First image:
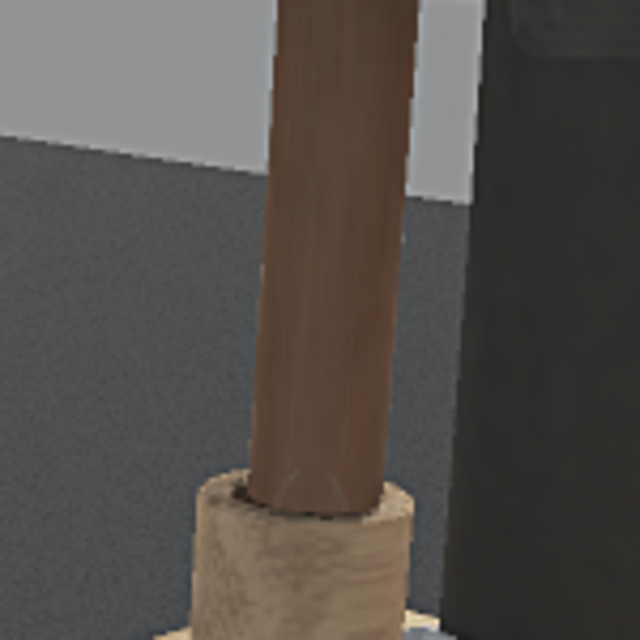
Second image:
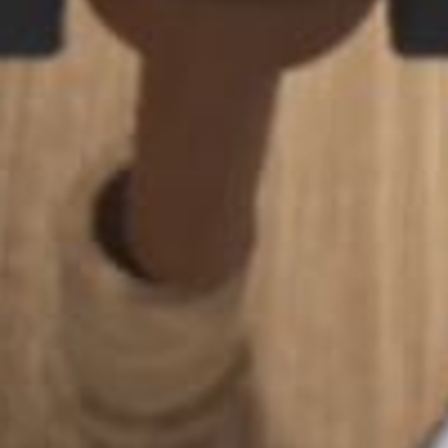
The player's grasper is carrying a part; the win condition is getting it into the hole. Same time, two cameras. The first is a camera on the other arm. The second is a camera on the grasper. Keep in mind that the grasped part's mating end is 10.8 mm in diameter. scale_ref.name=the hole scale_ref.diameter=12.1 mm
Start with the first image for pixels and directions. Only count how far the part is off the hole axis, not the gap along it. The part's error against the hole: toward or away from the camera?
Toward

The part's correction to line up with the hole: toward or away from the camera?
Away

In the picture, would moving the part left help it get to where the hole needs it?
Yes

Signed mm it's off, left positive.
-0.8 mm
